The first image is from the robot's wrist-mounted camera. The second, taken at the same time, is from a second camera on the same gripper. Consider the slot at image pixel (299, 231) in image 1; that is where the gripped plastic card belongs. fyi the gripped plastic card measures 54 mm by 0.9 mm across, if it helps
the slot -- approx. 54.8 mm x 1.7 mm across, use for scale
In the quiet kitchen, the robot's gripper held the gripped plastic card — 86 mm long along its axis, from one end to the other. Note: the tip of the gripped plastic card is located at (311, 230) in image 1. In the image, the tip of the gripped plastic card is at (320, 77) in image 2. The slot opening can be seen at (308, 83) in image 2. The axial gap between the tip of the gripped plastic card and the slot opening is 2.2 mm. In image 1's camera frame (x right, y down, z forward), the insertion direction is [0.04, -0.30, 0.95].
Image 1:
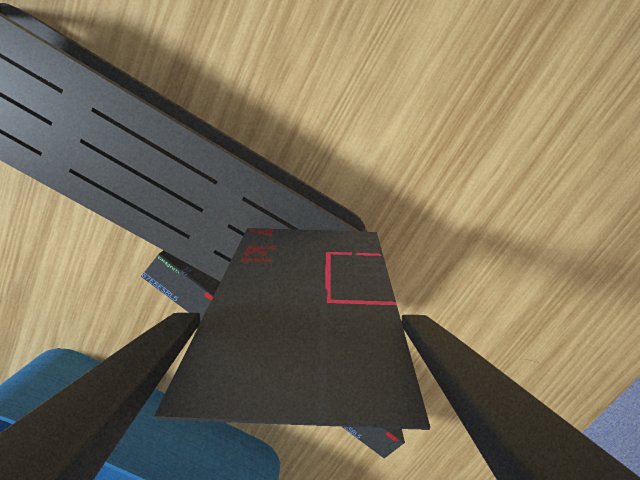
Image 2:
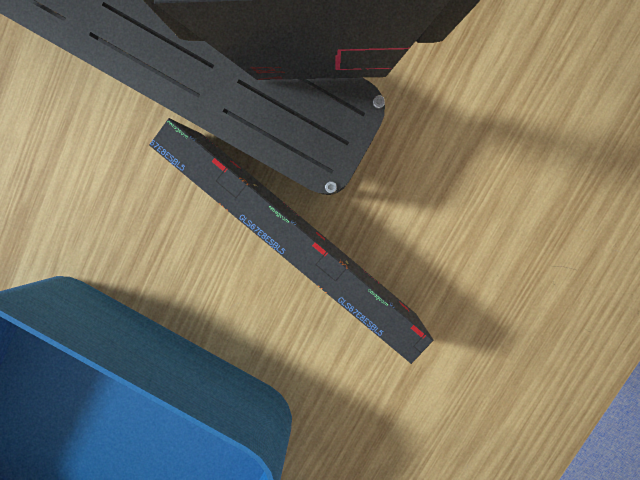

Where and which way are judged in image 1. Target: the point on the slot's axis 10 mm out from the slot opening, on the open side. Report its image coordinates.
(297, 238)
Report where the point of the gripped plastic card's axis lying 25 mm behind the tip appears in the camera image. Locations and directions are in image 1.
(308, 261)
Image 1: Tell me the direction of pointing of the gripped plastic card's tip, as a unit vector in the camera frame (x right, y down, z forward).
[0.03, -0.46, 0.89]
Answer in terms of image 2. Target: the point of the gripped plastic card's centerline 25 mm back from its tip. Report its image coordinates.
(317, 65)
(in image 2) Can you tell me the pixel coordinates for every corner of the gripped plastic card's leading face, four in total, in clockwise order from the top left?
(260, 77), (382, 74), (382, 77), (260, 80)
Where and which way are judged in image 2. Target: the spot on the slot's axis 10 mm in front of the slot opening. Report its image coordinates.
(306, 74)
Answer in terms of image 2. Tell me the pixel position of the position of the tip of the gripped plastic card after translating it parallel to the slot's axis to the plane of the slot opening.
(321, 79)
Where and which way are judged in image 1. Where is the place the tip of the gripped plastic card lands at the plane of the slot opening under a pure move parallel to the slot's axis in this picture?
(312, 229)
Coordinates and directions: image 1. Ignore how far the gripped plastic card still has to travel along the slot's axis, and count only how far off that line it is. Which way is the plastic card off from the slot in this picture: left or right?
right
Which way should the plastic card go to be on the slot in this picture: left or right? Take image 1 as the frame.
left
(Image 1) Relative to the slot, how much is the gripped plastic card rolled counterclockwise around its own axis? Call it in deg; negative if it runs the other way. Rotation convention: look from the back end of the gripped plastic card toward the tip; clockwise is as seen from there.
29.7
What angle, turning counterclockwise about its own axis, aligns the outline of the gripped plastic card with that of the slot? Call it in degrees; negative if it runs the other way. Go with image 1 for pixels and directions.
-29.7
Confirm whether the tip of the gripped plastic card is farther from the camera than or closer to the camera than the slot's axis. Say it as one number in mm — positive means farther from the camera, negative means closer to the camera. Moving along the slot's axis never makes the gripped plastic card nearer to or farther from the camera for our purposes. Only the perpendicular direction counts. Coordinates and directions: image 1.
-3
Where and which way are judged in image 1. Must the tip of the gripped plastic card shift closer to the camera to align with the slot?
No
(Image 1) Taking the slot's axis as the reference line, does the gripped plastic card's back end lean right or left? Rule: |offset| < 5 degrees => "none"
none
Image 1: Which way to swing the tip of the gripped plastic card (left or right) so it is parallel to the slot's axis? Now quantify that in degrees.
3.3 degrees right
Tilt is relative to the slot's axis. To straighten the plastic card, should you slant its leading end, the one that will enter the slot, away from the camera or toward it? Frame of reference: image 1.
away
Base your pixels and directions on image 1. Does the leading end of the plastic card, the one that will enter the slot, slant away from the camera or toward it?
toward
